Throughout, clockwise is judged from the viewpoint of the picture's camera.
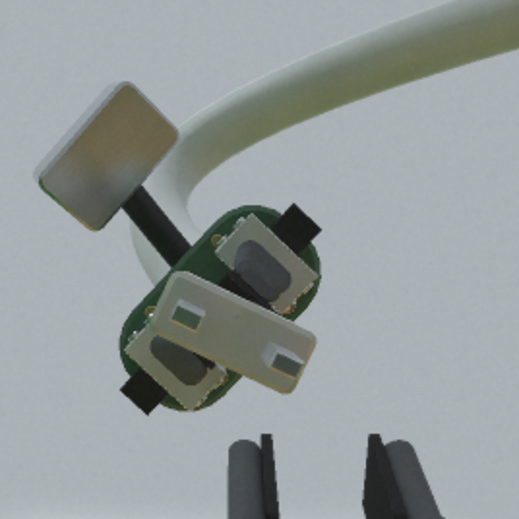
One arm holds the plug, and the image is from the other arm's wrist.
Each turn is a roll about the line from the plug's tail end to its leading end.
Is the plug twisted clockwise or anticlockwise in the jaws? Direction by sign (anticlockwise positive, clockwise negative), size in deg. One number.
+18
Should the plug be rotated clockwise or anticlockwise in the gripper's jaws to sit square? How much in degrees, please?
Clockwise, 18°
